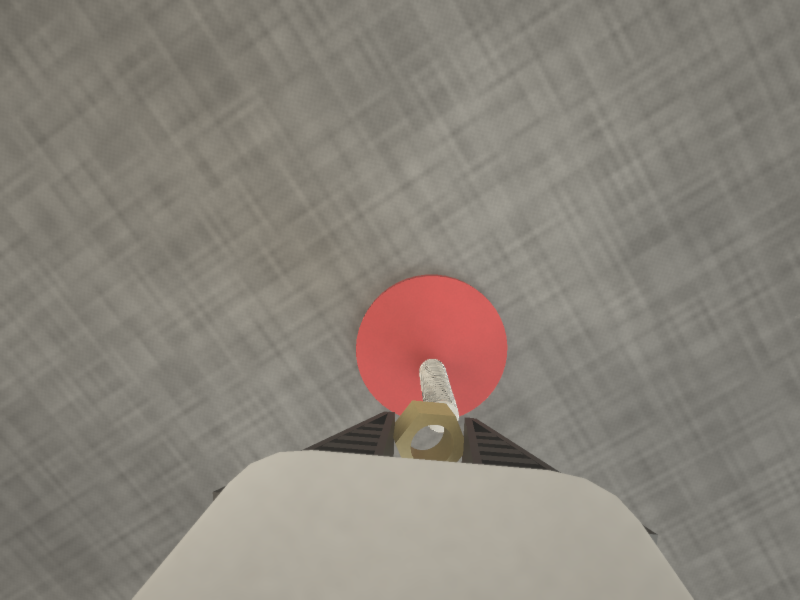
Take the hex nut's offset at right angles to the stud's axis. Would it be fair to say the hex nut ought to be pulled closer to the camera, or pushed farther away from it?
pushed
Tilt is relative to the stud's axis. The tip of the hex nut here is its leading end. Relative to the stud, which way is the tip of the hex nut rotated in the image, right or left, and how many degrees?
Left, 11 degrees
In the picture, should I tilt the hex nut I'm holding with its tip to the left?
No
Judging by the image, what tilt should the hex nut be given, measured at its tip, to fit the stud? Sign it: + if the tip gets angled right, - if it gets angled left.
11°
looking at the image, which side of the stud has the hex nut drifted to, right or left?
left
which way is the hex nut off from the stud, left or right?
left
